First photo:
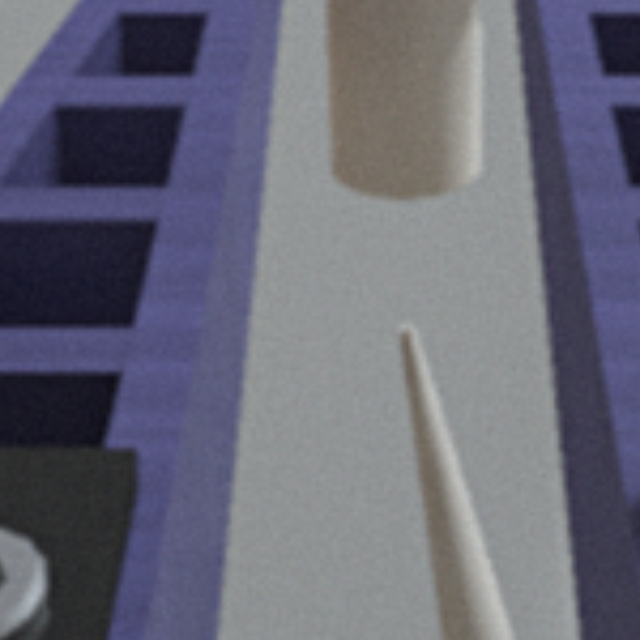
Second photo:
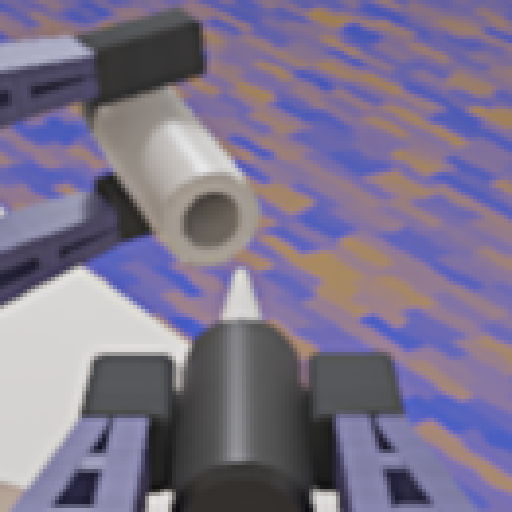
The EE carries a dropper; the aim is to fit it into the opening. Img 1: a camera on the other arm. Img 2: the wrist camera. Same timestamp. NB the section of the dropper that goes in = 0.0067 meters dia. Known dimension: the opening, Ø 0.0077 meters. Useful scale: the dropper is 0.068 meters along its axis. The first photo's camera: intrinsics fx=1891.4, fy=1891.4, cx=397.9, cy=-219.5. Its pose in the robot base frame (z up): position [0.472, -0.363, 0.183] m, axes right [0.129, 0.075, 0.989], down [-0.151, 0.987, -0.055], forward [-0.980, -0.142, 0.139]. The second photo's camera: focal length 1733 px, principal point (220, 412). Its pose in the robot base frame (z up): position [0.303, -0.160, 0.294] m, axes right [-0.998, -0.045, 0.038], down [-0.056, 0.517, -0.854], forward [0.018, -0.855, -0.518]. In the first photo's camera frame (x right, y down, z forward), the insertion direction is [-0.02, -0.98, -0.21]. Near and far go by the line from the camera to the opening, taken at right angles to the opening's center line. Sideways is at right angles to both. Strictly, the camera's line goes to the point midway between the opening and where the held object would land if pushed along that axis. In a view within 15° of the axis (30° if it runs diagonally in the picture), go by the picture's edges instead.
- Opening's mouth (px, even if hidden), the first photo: (405, 170)
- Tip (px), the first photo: (406, 327)
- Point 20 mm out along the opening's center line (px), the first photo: (410, 383)
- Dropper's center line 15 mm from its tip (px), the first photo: (445, 502)
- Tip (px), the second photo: (240, 275)
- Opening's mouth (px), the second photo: (211, 220)
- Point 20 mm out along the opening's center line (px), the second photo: (265, 294)
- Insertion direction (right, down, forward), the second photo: [-0.31, -0.51, 0.80]
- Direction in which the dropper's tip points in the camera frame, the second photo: [0.01, -0.38, 0.93]
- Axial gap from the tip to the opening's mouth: 14.1 mm
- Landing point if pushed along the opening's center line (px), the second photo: (203, 224)
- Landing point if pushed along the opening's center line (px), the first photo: (402, 174)
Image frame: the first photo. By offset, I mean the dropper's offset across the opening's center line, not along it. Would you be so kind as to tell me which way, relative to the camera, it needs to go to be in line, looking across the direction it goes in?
Away from the camera
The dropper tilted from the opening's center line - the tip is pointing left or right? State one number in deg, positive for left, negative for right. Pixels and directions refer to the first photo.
12
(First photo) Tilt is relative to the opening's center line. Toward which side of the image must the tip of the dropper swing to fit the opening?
Right
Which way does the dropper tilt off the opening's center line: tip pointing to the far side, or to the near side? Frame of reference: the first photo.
Far side
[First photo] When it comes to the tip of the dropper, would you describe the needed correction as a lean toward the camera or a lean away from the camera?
Toward
